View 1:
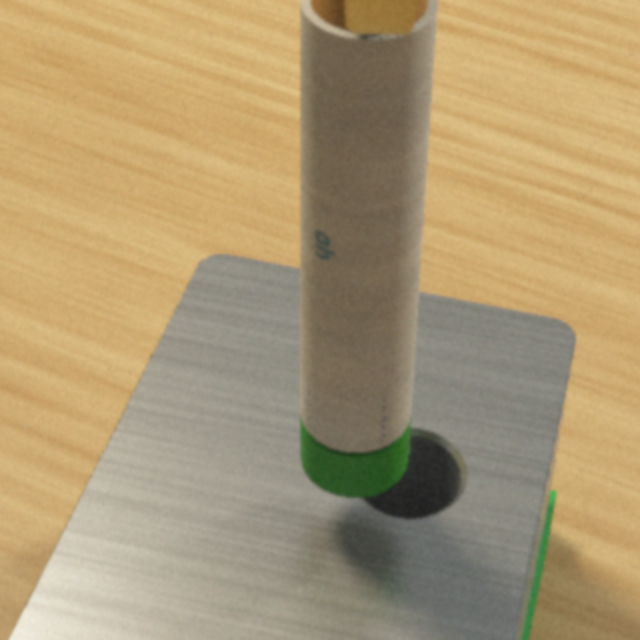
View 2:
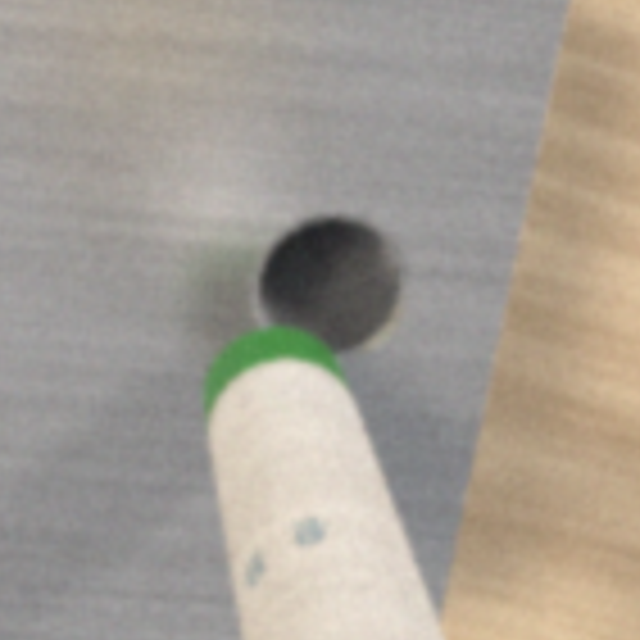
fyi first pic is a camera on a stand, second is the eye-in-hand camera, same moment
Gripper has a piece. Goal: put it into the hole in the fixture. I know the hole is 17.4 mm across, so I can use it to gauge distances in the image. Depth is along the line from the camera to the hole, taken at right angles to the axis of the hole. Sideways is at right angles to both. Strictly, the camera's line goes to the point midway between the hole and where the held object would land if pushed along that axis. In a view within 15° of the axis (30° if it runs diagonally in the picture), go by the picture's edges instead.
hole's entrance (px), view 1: [408, 472]
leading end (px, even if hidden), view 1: [354, 459]
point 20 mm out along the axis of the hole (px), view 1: [415, 386]
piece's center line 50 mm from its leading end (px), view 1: [362, 211]
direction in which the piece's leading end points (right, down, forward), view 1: [-0.05, 0.77, 0.64]
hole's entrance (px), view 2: [330, 290]
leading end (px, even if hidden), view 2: [272, 390]
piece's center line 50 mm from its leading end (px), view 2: [333, 612]
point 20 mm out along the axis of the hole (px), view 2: [357, 351]
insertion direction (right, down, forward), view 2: [-0.08, -0.43, 0.90]
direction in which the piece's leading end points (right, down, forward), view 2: [-0.07, -0.43, 0.90]
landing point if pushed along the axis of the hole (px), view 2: [262, 355]
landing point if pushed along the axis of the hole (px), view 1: [352, 506]
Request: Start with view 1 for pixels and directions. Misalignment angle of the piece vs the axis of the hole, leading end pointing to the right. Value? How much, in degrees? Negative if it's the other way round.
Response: 1
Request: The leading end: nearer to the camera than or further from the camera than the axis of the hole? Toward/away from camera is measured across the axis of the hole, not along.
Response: nearer
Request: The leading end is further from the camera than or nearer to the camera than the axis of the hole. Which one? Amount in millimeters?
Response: nearer, 8 mm
